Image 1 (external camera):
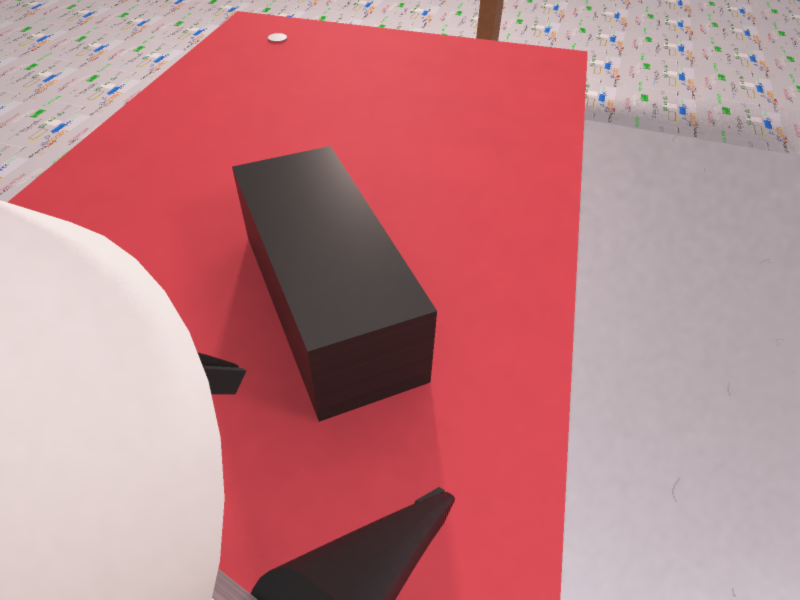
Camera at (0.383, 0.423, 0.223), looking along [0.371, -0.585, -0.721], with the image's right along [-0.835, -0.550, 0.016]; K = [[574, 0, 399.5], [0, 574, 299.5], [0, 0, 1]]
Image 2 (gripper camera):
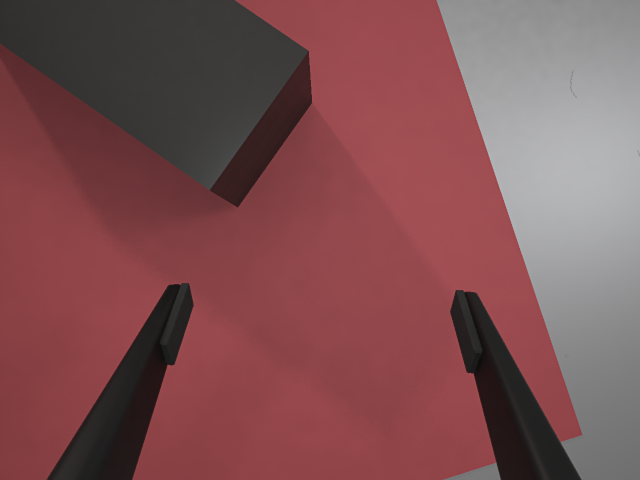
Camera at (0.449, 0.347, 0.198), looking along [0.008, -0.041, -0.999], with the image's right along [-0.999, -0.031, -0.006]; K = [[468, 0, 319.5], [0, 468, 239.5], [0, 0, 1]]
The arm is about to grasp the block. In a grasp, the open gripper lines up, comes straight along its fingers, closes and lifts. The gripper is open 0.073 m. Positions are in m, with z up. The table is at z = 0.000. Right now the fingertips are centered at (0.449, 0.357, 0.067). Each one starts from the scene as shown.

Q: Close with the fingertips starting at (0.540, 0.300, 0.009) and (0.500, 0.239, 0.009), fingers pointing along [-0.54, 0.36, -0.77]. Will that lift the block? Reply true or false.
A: true

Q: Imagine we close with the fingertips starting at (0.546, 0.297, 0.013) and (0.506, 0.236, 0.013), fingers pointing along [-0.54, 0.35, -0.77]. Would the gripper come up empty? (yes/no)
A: no

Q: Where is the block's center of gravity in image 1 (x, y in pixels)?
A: (325, 268)

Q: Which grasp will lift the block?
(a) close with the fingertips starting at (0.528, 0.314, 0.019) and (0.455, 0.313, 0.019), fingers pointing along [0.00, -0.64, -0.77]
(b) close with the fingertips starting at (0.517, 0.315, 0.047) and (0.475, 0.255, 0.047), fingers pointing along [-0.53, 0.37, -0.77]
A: (b)

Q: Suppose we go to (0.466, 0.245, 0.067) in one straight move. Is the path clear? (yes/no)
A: yes

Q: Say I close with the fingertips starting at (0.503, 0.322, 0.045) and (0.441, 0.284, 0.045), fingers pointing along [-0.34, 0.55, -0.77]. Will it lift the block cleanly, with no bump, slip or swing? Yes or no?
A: No

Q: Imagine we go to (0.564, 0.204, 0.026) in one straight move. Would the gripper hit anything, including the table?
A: Yes.

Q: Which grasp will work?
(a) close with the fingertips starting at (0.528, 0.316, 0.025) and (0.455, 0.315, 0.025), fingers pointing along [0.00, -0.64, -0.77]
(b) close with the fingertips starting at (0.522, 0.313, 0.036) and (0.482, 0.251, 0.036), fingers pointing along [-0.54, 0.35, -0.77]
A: (b)

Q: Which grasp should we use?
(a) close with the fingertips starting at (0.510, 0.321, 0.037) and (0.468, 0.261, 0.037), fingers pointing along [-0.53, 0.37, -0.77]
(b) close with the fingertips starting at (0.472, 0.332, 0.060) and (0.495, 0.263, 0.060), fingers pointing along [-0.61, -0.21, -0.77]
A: (a)

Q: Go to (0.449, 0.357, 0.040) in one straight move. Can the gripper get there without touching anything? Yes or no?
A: Yes
